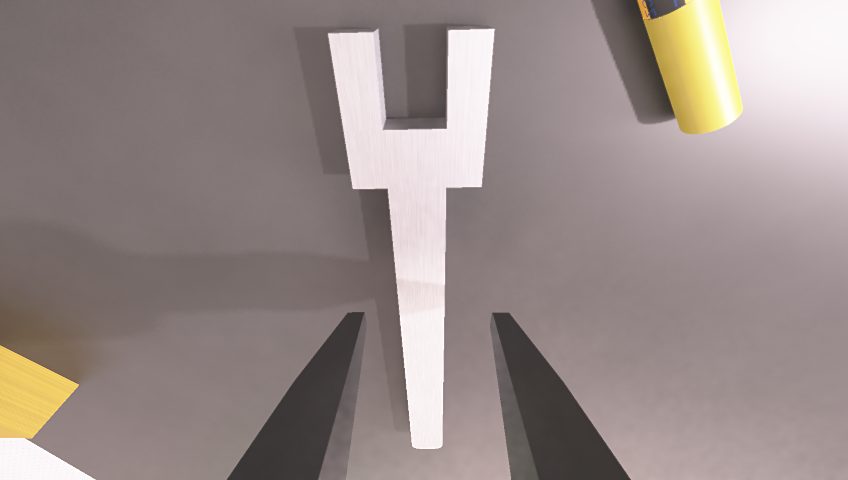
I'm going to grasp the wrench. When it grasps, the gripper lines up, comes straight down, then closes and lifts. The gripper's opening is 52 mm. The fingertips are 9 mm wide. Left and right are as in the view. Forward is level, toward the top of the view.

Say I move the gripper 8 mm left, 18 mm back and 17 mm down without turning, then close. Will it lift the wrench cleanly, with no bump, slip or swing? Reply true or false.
true

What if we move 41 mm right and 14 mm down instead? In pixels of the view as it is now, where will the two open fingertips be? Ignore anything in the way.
(460, 295) and (577, 295)

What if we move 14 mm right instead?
(400, 318) and (525, 318)
